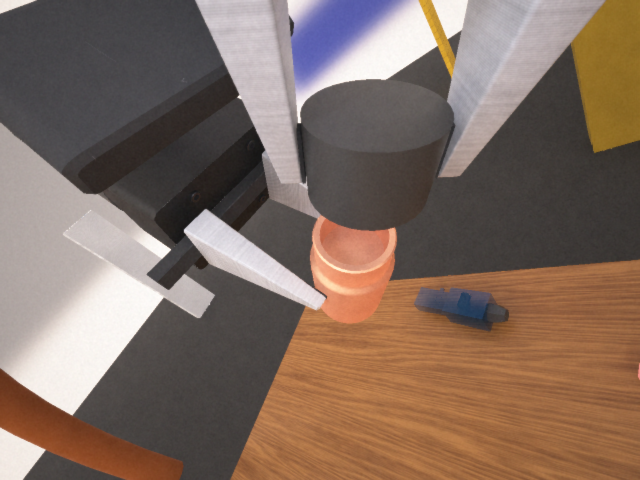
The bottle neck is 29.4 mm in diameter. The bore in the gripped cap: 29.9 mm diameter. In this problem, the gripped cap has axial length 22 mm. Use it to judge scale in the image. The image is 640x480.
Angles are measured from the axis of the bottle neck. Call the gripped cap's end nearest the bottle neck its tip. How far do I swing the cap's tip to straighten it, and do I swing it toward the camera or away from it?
9°, away from the camera
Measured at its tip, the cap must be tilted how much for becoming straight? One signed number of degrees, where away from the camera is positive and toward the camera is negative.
+9°
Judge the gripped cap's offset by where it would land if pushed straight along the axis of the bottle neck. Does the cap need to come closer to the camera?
Yes.
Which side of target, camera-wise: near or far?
Far.
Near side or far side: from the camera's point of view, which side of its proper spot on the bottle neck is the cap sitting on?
Far side
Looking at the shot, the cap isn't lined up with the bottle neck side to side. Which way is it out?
Right
